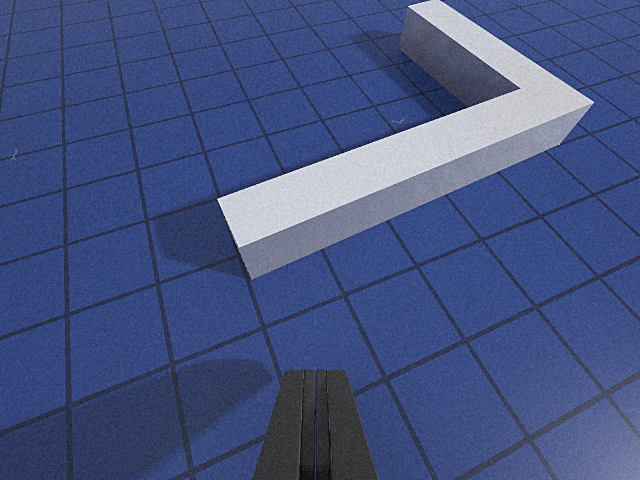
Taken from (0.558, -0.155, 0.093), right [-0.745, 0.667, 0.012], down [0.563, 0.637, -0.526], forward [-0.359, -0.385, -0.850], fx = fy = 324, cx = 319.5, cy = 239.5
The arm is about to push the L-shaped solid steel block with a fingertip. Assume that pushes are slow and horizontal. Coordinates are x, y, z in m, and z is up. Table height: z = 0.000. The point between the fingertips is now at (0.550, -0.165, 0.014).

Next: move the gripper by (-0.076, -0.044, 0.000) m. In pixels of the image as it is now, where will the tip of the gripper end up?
(391, 133)

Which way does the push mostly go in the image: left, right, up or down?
up

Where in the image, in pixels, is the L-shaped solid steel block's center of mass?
(438, 122)

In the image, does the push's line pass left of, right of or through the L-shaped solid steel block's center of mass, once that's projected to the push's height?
Left of it

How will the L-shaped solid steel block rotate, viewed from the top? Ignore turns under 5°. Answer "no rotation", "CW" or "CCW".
CW

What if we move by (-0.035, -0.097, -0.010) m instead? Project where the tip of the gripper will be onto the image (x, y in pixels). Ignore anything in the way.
(223, 130)
